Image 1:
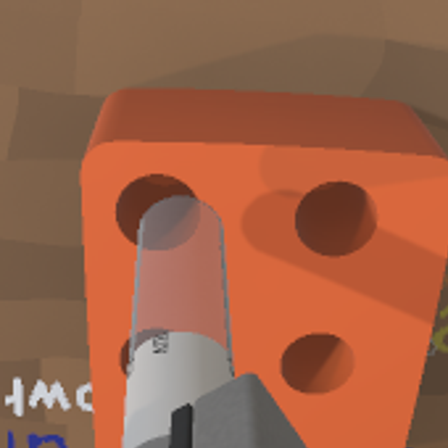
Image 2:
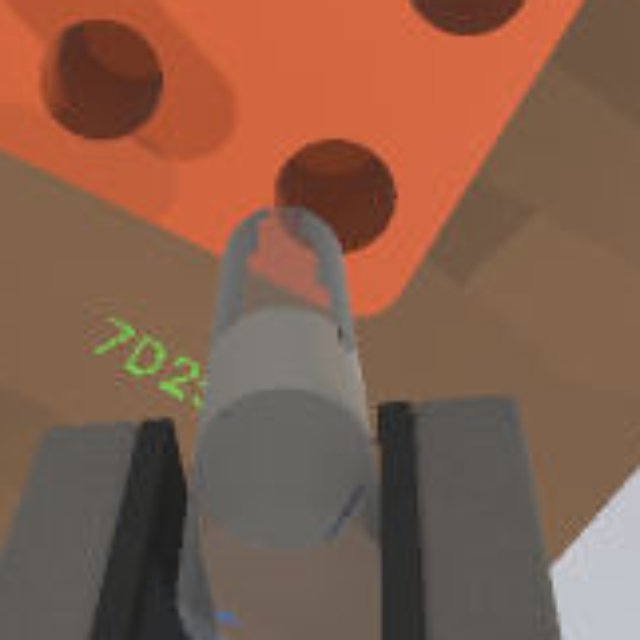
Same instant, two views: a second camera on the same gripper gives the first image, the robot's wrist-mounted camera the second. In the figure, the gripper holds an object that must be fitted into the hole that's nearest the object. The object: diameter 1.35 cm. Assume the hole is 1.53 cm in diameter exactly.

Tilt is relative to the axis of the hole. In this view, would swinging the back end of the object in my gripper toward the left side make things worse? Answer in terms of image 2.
No

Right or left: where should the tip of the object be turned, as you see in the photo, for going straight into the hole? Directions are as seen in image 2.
right

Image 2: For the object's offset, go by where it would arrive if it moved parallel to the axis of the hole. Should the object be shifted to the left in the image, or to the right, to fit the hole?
It should be shifted to the right.

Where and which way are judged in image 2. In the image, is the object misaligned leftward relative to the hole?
Yes

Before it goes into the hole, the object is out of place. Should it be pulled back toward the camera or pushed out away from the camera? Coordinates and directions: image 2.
Pulled back

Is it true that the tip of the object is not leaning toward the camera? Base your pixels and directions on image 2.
Yes

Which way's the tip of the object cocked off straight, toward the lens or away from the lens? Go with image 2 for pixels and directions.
Away
